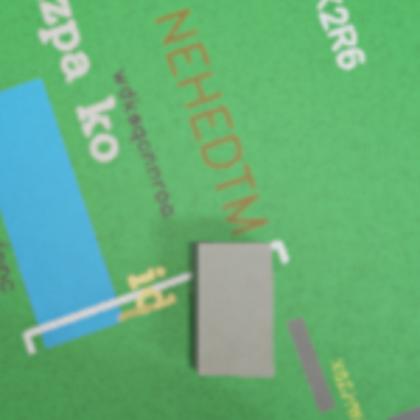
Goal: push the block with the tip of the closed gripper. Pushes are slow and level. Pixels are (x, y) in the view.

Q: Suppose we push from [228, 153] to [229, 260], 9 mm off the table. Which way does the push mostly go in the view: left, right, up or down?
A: down

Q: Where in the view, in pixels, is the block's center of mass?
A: [231, 305]

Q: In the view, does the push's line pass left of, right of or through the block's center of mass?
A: Through it

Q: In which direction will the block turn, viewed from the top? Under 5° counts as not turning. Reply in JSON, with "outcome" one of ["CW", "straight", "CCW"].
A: {"outcome": "straight"}
